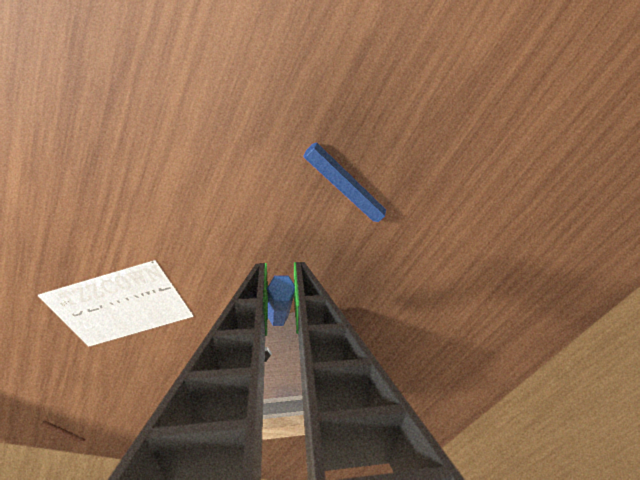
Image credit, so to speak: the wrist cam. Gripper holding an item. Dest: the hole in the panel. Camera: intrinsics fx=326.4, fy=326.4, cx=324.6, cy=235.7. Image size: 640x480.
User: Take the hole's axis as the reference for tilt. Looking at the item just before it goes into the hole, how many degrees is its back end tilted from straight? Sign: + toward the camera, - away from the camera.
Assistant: +36°
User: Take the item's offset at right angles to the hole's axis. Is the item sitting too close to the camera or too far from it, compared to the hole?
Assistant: Too close
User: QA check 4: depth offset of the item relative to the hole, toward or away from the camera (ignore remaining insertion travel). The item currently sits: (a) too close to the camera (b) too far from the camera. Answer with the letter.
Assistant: a
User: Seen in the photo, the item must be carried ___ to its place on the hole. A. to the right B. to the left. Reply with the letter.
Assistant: B
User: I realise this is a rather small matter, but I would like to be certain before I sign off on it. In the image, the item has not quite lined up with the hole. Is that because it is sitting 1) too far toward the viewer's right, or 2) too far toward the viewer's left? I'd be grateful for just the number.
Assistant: 1
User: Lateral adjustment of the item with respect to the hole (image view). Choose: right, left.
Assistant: Left
